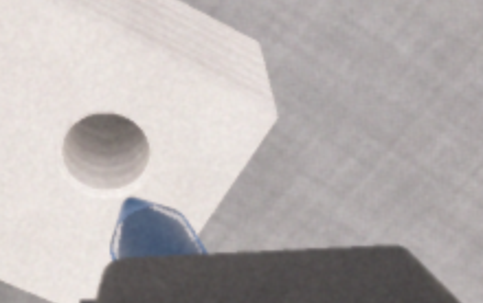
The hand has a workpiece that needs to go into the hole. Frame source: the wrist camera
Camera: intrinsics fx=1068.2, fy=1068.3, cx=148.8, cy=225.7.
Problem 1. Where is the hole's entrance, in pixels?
(105, 155)
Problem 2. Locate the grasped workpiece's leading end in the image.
(130, 205)
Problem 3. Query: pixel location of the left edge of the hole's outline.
(61, 154)
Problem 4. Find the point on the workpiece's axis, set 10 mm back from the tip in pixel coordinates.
(152, 244)
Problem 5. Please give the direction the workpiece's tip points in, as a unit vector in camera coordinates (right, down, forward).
[-0.28, -0.50, 0.82]
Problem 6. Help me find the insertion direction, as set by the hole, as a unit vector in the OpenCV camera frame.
[-0.02, -0.54, 0.84]
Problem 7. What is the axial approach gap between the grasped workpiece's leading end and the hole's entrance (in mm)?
11.3 mm
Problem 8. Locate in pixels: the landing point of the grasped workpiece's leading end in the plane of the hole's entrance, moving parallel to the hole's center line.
(130, 163)
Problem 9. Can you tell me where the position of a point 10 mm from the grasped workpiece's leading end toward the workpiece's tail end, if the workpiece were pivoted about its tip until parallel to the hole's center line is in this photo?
(131, 247)
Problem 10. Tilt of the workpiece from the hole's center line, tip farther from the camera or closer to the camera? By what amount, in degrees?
Farther, 2 degrees
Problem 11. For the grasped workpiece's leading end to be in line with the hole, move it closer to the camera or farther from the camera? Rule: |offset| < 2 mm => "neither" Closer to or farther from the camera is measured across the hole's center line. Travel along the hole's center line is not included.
neither
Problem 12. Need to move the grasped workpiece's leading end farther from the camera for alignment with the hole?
No
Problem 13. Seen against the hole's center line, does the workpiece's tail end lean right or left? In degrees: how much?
Right, 15 degrees
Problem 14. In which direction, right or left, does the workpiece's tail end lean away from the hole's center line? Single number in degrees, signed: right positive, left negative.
+15
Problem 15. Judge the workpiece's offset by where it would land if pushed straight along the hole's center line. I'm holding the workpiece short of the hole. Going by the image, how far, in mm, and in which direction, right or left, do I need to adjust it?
3.5 mm, left
